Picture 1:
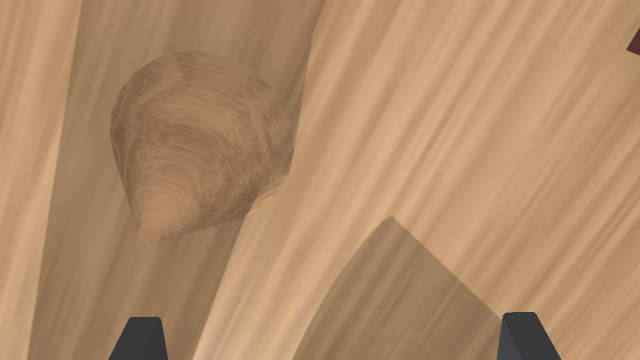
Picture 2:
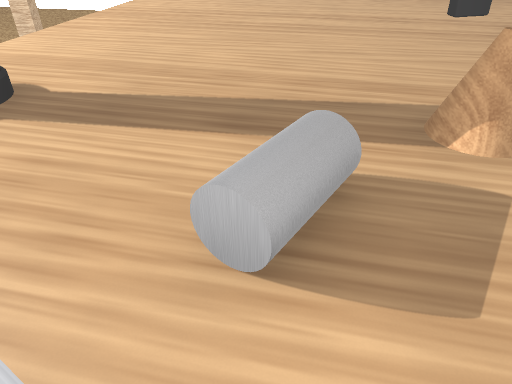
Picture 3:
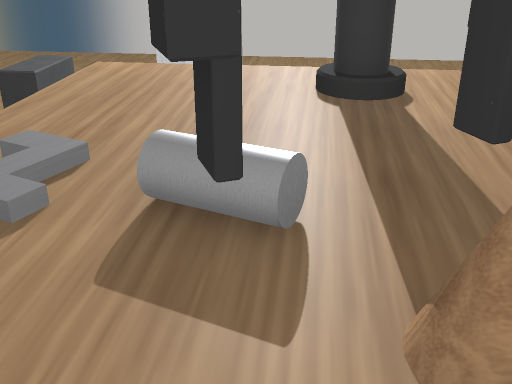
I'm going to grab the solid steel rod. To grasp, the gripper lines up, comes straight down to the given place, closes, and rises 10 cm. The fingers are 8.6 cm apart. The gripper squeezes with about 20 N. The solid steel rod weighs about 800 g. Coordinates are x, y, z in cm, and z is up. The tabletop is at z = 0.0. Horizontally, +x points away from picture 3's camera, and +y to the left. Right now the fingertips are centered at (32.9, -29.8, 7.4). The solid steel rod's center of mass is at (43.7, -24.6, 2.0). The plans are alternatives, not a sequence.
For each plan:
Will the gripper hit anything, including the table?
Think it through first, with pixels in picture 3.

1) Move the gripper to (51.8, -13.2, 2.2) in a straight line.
Path of the gripper's tip: (360, 150) to (60, 126)
Height above the table: 7.4 cm to 2.2 cm
Nothing is in the way.
Answer: No

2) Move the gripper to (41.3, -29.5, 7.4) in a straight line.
Path of the gripper's tip: (360, 150) to (322, 88)
Height above the table: 7.4 cm to 7.4 cm
Nothing is in the way.
Answer: No

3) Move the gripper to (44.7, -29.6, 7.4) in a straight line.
Path of the gripper's tip: (360, 150) to (317, 72)
Height above the table: 7.4 cm to 7.4 cm
Nothing is in the way.
Answer: No
